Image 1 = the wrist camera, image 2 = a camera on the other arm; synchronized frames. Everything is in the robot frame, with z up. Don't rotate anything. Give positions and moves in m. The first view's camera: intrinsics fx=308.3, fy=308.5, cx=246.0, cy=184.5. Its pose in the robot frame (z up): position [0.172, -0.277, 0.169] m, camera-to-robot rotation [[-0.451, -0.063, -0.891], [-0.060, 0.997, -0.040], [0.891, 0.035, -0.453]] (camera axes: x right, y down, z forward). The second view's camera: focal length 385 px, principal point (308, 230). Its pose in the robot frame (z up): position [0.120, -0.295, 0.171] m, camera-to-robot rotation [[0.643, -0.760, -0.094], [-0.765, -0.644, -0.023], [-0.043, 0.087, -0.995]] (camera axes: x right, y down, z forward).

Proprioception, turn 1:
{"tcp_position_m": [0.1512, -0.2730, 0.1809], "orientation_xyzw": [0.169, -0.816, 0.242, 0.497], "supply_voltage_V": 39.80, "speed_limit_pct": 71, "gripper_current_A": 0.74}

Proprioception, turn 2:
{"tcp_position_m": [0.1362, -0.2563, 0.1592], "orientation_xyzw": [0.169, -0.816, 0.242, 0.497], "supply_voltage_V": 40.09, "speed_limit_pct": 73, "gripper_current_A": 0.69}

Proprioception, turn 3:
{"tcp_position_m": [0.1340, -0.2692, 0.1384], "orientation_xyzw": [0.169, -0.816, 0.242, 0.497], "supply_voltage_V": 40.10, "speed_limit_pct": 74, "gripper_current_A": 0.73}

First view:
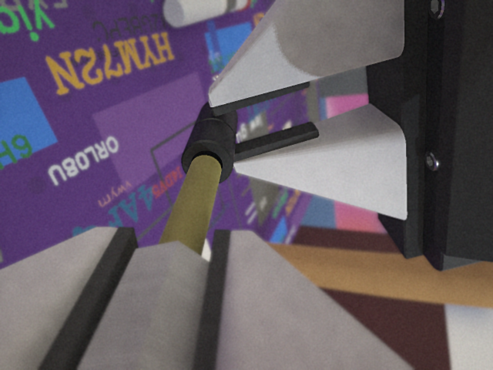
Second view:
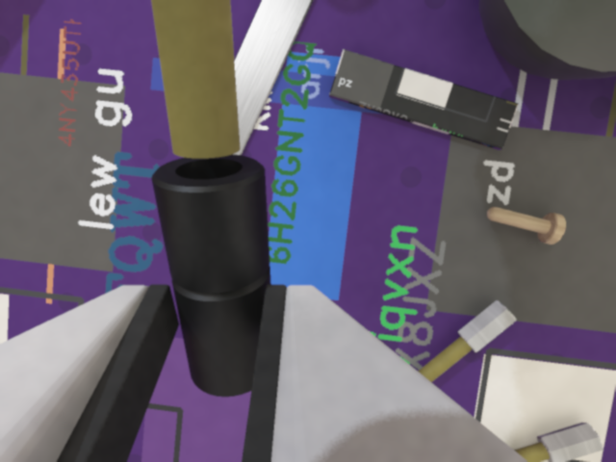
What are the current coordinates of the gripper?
[0.1340, -0.2692, 0.1384]

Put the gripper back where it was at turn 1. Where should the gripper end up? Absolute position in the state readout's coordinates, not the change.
[0.1512, -0.2730, 0.1809]

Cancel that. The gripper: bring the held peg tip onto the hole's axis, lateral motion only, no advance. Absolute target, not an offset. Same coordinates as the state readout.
[0.1340, -0.2692, 0.1384]
